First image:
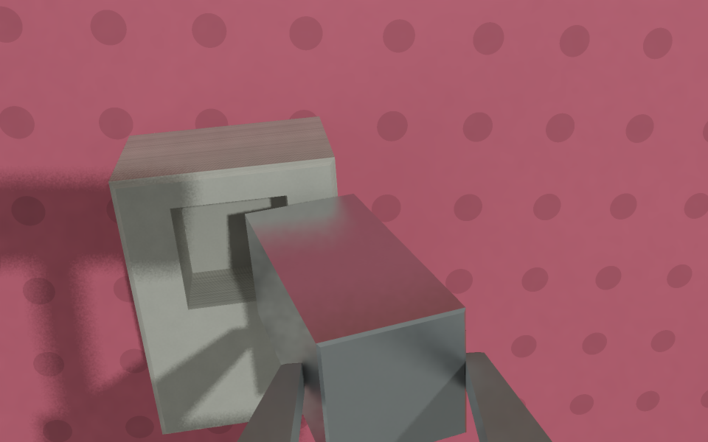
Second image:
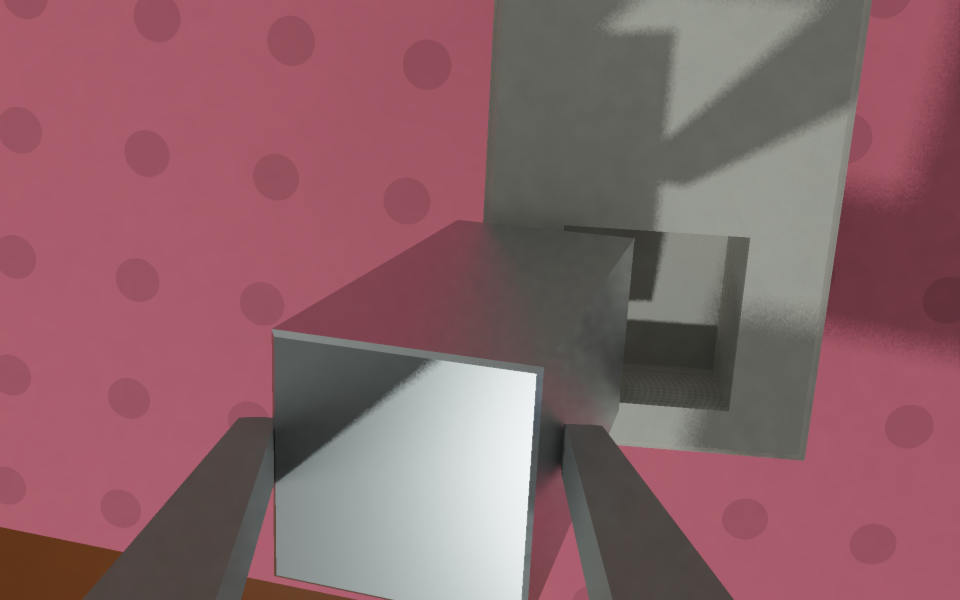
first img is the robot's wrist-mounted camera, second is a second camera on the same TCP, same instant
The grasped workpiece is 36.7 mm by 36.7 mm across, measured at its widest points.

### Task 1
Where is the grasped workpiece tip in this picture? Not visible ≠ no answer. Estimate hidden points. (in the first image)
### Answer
(304, 253)
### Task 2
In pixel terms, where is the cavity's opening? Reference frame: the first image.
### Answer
(236, 253)
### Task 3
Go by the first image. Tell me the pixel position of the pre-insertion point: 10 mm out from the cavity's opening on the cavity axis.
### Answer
(236, 267)
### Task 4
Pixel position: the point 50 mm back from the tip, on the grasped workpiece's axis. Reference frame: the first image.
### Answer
(352, 325)
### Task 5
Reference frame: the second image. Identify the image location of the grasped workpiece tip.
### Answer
(539, 314)
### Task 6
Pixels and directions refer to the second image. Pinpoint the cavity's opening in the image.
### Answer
(647, 319)
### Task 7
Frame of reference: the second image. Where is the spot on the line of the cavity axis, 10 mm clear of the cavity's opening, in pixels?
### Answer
(651, 333)
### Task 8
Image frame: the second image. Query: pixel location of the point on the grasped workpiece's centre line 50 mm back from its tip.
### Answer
(469, 396)
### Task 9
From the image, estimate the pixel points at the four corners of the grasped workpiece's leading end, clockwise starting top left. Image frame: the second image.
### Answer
(461, 223), (630, 240), (616, 405), (455, 381)
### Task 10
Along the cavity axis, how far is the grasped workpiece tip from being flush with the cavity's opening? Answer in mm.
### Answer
4.4 mm
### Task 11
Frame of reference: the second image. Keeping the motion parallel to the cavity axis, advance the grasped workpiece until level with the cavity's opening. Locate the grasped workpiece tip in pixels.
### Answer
(539, 308)
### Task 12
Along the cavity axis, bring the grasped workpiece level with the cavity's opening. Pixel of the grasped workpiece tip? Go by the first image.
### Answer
(303, 247)
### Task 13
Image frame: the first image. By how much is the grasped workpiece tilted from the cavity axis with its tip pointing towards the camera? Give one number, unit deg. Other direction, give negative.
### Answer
-1
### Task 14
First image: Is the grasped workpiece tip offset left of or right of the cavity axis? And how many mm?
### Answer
right, 22.8 mm
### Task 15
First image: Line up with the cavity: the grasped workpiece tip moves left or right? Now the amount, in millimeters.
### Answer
left, 22.8 mm
